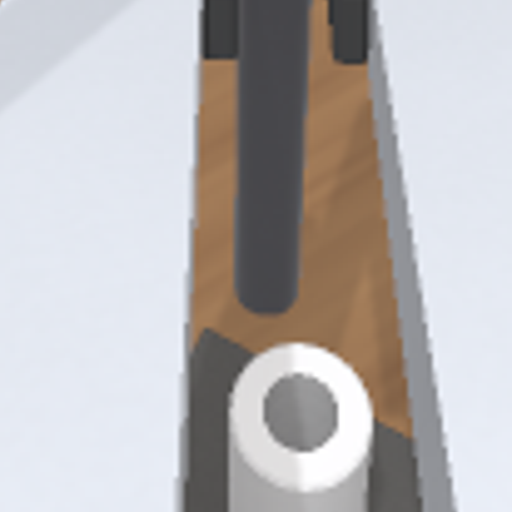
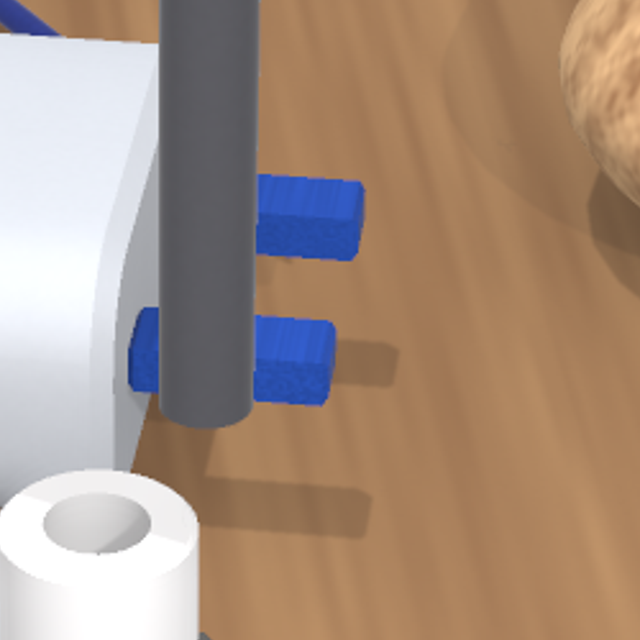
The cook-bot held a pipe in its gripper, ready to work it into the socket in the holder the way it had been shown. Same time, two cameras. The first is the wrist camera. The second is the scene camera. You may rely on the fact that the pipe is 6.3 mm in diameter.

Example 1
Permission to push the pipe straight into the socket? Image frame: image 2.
Not yet. Shift the pipe 7.2 mm left. Then guide it straight in.
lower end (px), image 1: (266, 284)
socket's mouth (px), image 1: (300, 412)
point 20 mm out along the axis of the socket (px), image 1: (307, 286)
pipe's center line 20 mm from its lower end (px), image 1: (270, 150)
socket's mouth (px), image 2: (96, 523)
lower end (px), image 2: (205, 402)
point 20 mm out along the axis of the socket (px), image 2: (94, 268)
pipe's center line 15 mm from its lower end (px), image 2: (207, 205)
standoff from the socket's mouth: 9.9 mm
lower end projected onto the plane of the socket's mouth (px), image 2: (204, 525)
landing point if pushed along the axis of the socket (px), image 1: (264, 344)
